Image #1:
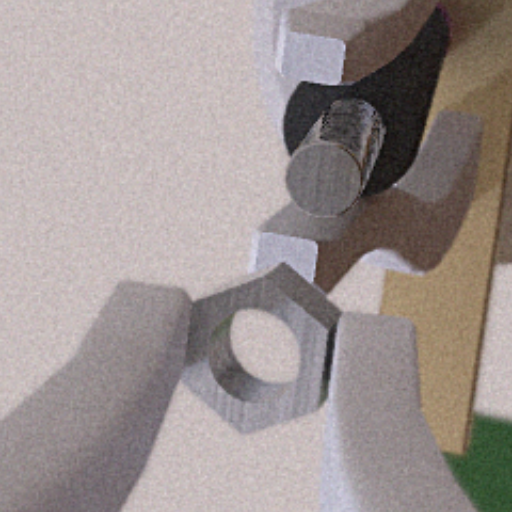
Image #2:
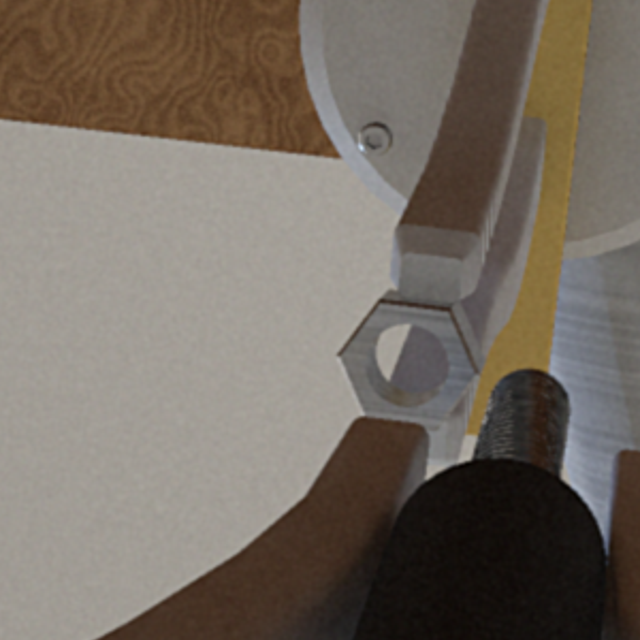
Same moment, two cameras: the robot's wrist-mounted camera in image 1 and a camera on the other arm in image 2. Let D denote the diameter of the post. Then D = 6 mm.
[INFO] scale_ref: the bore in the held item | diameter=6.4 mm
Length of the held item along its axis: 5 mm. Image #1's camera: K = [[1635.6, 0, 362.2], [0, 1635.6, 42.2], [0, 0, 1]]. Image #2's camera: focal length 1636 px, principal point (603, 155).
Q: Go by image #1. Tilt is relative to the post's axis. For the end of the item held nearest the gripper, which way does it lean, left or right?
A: left
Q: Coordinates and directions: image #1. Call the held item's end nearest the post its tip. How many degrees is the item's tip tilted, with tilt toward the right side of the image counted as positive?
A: 8°
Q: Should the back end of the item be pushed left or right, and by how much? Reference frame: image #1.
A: Right, 8°
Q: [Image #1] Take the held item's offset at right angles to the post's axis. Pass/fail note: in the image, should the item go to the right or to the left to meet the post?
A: To the right
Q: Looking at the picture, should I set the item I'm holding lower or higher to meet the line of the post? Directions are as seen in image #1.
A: higher
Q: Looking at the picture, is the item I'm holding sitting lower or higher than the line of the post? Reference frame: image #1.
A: lower
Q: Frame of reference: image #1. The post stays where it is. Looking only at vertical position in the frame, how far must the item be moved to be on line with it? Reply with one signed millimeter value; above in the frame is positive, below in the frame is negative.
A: +9.6 mm
